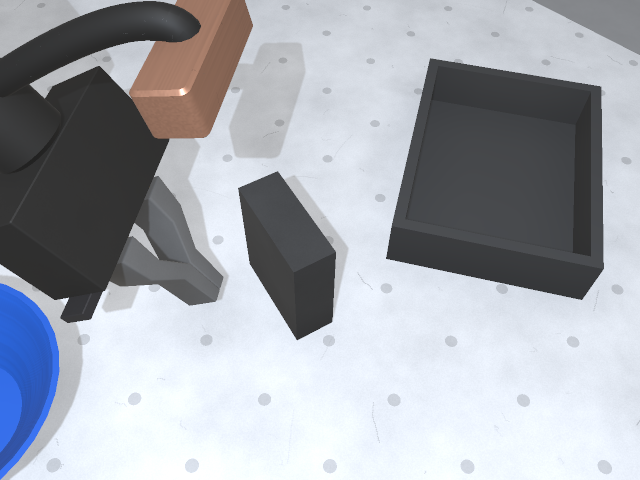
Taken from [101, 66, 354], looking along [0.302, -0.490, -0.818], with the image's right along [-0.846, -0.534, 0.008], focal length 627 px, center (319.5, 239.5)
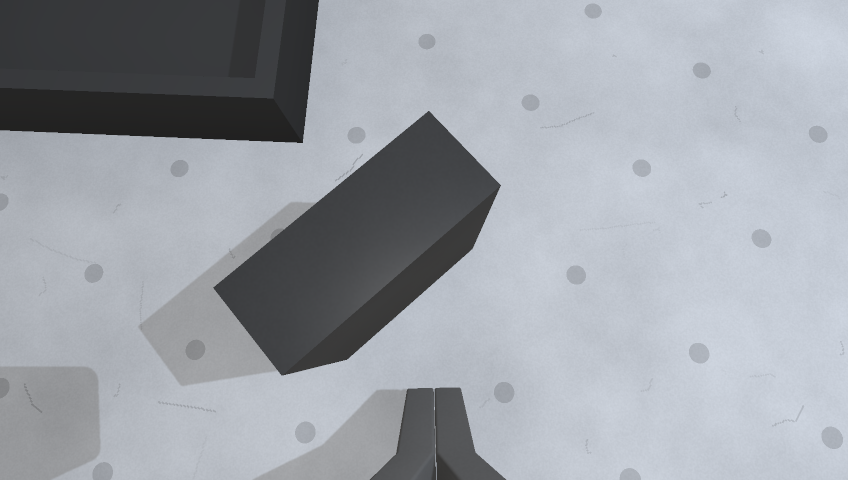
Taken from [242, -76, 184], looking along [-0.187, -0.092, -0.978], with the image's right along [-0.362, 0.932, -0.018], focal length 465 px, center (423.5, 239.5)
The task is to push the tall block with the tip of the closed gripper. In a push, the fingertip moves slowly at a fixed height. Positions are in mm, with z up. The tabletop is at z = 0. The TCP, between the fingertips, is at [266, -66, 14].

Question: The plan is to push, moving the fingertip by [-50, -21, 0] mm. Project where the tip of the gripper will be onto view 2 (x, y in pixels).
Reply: [429, 261]

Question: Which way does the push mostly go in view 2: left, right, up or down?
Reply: up

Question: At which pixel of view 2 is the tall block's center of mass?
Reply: [378, 262]

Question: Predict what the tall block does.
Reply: It slides, and turns counterclockwise by about 15° (seen from above).
